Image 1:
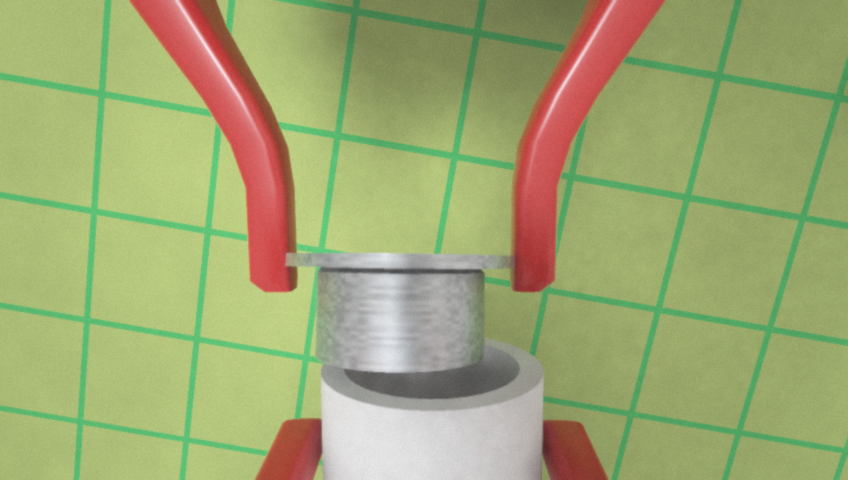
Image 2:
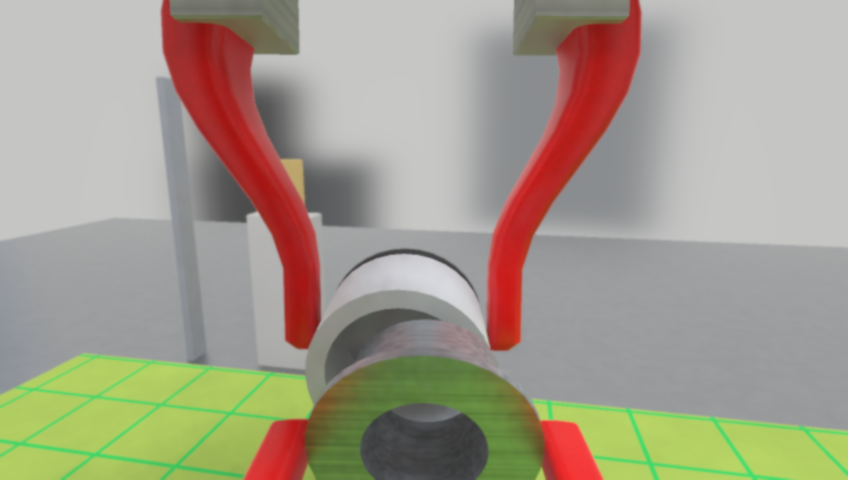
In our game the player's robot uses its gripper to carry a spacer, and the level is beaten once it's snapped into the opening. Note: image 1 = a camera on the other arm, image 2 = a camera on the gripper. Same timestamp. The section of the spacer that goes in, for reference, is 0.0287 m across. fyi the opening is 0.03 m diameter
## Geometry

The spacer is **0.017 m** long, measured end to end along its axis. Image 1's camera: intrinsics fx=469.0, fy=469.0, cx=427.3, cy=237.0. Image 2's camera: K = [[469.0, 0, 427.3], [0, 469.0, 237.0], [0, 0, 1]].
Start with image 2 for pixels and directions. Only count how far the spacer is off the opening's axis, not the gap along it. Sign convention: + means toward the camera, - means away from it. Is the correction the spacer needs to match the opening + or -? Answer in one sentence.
The correction is -.

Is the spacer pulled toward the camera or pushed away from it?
pulled

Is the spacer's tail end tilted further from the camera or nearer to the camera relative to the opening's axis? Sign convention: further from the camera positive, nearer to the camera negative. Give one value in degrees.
7

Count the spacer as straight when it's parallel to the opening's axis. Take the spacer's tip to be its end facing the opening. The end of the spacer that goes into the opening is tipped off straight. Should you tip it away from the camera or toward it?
away

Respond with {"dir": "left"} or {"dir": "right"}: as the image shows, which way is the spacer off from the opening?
{"dir": "right"}

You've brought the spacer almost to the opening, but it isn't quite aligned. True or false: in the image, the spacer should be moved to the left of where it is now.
True
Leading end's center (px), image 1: [400, 352]
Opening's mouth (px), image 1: [431, 363]
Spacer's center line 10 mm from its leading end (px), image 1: [401, 294]
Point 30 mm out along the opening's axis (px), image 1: [431, 189]
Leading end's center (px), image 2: [426, 381]
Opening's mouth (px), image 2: [399, 377]
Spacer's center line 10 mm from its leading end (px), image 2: [425, 420]
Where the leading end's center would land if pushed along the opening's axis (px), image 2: [426, 376]
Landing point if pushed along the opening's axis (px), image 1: [400, 363]

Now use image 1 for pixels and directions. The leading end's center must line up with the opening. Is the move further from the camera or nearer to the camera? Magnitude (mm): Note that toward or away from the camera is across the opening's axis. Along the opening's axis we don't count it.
0 mm

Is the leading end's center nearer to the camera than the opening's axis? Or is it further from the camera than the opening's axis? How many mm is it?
0 mm
